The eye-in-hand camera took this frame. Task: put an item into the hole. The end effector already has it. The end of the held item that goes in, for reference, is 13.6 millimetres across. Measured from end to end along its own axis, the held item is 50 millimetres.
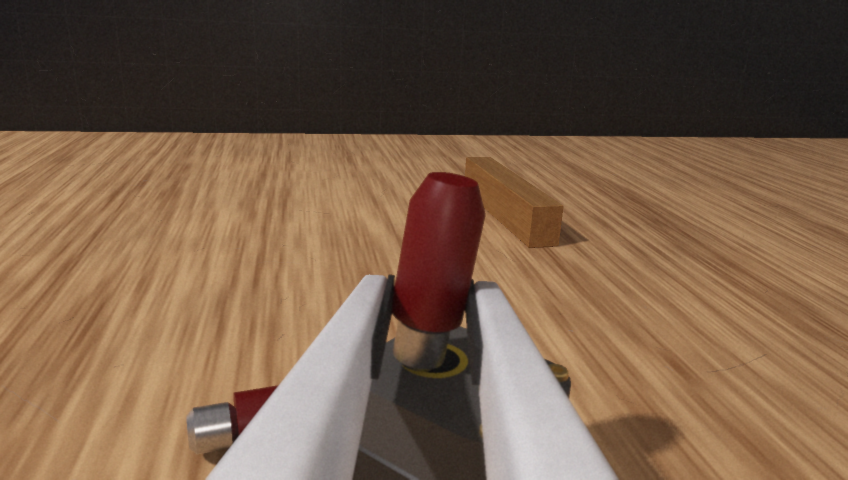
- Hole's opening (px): (433, 359)
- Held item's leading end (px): (417, 361)
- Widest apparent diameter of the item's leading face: 36 px
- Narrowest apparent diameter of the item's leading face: 18 px
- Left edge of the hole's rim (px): (407, 357)
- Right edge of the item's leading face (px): (435, 364)
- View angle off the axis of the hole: 59.0°
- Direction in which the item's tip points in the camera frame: [-0.17, 0.93, 0.33]

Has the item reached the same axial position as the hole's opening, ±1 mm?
Yes
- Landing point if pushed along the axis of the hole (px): (417, 364)

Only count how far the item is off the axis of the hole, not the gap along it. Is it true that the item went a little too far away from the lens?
No

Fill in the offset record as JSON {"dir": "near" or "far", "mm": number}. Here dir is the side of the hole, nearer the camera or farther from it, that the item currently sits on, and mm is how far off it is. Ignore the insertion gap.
{"dir": "near", "mm": 3.1}

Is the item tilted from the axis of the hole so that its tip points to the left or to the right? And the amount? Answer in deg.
7.3° left

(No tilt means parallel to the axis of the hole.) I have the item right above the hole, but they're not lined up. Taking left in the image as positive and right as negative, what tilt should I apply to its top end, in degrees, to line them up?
7.3°
